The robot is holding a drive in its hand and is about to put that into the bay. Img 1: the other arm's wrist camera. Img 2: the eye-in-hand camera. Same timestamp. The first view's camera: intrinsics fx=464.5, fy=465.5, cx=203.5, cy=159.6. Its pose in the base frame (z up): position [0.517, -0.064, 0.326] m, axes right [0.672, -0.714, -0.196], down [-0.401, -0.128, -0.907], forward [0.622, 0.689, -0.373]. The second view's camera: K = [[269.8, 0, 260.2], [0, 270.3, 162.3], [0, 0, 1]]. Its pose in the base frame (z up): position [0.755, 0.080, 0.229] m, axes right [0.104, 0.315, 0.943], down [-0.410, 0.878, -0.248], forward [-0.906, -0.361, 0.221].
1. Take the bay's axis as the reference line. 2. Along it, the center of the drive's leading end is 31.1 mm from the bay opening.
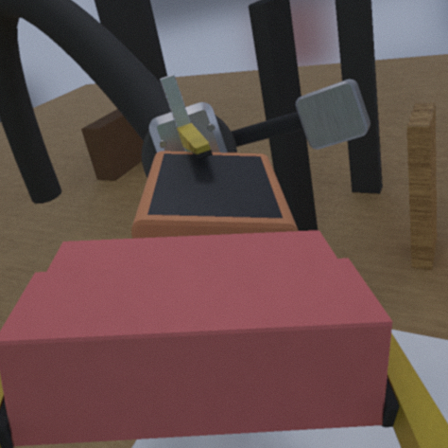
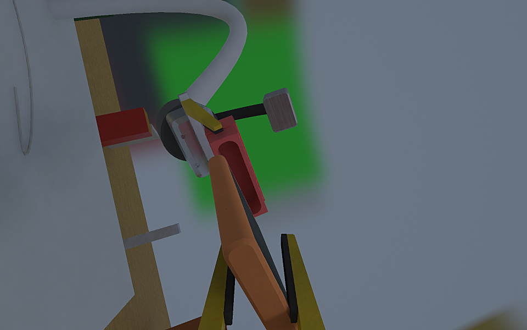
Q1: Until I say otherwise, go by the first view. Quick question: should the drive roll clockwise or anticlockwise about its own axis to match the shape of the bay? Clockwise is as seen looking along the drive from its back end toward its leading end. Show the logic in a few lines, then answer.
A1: Across its leading end, its midline runs from (135, 234) to (295, 238)
Matched to the bay, that would run from (135, 238) to (295, 234)
So it's rolled about 3° anticlockwise
Final answer: Clockwise

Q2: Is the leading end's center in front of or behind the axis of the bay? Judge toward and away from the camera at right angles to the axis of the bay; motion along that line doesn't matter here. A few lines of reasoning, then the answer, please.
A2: The first view: leading end at (215, 236), bay at (193, 269)
The second view: leading end at (235, 197), bay at (241, 180)
Let g be the gap along the axis, d the offset away from the first view's camera, and s the offset to the right in the first view
s ≈ 7.2 mm
In the first view it looks 10.3 mm out along the axis: 0.5 g - 0.87 d + 0.05 s = 10.3
In the second view it looks -6.3 mm across the axis (right is positive): -1.0 d = -6.3
Solving: g = 30.8 mm, d = 6.3 mm
Final answer: Behind

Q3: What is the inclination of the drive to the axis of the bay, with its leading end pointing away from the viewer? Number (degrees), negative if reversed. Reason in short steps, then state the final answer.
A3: Leading end at (215, 236)
50 mm back along its center line: (212, 181)
If it were straight, that would be at (207, 185)
The difference has a component of 3.7 px toward the viewer
At about 2.17 px/mm, that's 3.7 / 2.17 = 1.7 mm
Its back end leans asin(1.7 / 50) = 2° that way, so its leading end points away from the viewer
Final answer: +2

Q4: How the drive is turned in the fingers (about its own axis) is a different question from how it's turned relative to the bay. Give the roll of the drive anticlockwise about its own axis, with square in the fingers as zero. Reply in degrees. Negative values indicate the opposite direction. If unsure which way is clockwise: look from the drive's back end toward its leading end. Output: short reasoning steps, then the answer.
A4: Across its leading end, its midline runs from (135, 234) to (295, 238)
Square in the fingers, that would run from (140, 259) to (292, 212)
So it's rolled about 21° anticlockwise
Final answer: +21

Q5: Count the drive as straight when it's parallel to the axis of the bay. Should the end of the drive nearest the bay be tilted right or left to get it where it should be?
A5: right

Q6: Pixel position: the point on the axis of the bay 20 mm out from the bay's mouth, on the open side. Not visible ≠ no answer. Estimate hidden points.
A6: (192, 236)

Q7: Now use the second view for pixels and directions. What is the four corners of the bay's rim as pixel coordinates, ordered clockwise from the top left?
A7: (215, 146), (235, 138), (263, 210), (246, 217)

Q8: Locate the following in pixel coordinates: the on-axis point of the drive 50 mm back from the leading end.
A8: (253, 252)

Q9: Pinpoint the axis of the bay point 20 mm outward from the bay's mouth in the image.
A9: (245, 194)

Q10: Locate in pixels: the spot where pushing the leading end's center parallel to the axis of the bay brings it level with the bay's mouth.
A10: (229, 174)

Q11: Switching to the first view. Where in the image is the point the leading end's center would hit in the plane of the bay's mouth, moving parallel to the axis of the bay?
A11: (222, 287)

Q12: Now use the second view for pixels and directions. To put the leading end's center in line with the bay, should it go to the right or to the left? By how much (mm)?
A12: Right, 6.6 mm

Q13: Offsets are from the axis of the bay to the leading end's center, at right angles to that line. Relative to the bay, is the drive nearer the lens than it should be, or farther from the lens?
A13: Nearer
